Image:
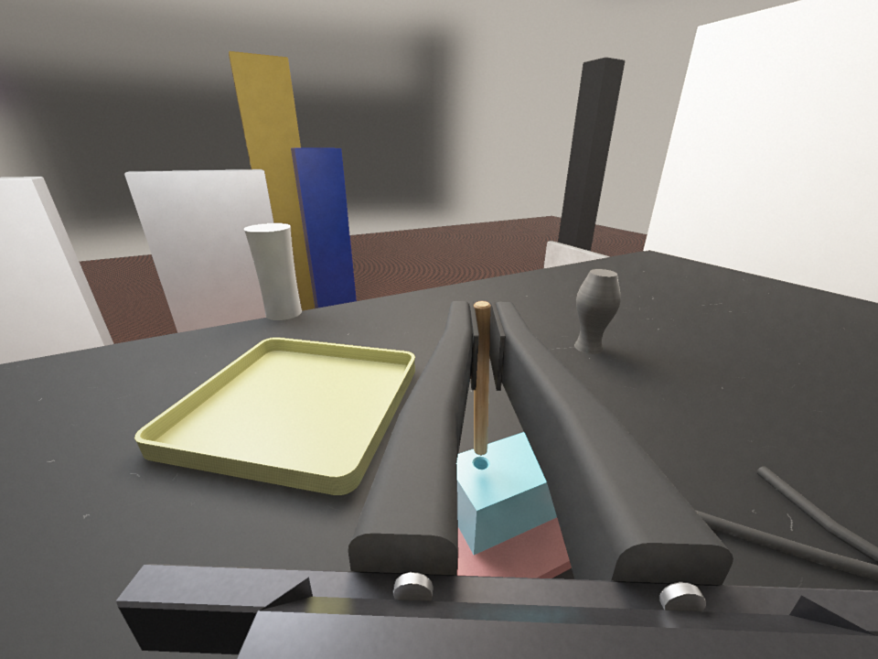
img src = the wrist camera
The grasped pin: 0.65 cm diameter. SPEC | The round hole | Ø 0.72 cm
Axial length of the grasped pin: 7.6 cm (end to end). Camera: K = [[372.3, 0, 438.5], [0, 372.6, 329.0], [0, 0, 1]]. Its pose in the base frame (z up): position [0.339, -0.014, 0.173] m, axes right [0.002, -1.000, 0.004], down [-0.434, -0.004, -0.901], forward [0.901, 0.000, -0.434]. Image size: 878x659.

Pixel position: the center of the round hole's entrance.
(481, 463)
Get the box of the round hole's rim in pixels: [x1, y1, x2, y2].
[473, 457, 488, 468]
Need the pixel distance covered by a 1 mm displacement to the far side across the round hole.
1.5
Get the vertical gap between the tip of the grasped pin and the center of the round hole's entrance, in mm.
7.5 mm
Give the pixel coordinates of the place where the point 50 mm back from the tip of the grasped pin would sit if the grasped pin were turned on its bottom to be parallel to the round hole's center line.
(486, 360)
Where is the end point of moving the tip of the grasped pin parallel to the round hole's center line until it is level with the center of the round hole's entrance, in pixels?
(479, 463)
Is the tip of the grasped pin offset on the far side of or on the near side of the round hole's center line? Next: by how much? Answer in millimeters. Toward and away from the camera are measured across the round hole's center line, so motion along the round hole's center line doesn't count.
Near side, 0.4 mm
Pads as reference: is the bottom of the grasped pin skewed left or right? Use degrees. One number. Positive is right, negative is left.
3
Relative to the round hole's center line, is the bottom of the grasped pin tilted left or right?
Right
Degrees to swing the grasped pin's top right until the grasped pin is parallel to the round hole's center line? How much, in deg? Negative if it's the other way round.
3
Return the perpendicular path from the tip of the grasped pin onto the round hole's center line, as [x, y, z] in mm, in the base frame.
[0.3, -0.6, 0.0]
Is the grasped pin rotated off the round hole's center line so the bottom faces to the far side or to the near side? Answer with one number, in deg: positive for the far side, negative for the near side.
1
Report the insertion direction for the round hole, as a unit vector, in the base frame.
[0.00, 0.00, -1.00]
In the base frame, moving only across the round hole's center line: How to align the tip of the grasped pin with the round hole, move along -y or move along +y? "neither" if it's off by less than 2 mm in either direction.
neither
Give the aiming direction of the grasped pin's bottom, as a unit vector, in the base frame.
[0.01, -0.05, -1.00]
